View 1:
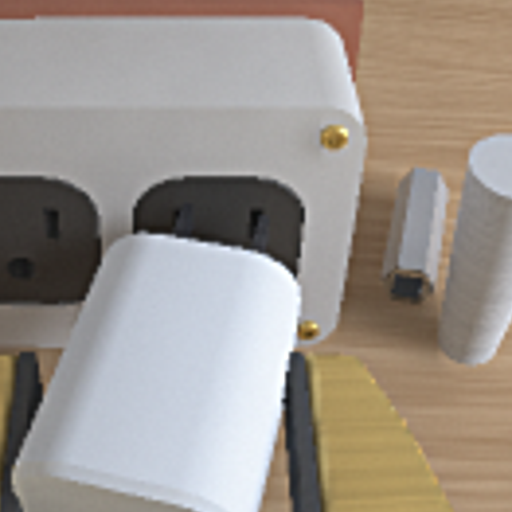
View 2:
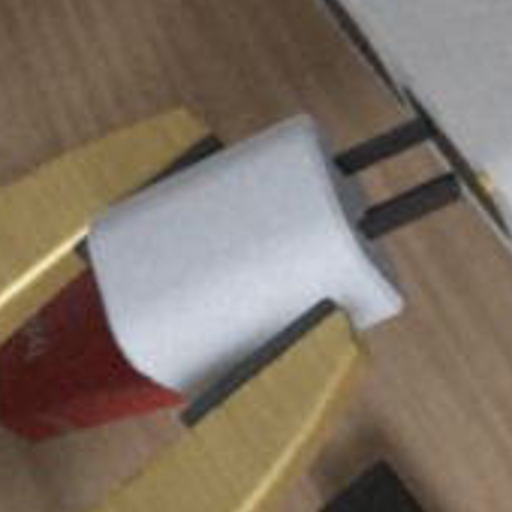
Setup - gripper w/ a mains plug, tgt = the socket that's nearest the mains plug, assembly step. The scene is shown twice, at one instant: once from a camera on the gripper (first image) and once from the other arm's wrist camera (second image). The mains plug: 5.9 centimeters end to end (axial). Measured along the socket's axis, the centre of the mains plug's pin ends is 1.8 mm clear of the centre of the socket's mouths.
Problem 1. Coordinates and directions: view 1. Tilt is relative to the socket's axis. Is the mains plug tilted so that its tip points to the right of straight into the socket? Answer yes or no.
yes

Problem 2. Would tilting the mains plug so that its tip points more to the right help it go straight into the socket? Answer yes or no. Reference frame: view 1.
no

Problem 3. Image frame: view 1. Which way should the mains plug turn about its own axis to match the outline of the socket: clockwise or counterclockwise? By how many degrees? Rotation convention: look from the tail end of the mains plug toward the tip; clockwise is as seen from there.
0°

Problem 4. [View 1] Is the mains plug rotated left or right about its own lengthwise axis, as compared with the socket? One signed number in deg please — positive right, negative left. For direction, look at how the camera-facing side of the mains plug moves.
0

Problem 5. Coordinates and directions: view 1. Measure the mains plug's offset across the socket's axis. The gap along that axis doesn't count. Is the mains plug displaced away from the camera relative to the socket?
No

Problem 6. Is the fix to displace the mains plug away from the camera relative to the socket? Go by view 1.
Yes

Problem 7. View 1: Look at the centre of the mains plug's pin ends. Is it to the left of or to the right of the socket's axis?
right

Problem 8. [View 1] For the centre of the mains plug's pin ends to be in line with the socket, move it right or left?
left
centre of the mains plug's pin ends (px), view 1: [225, 243]
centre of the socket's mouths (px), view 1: [217, 246]
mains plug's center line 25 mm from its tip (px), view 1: [189, 357]
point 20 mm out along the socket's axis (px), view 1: [221, 334]
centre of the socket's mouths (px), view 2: [457, 163]
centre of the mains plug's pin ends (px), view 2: [450, 168]
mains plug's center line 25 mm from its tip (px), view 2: [316, 231]
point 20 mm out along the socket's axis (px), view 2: [362, 234]
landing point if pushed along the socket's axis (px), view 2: [458, 162]
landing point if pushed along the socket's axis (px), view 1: [225, 235]
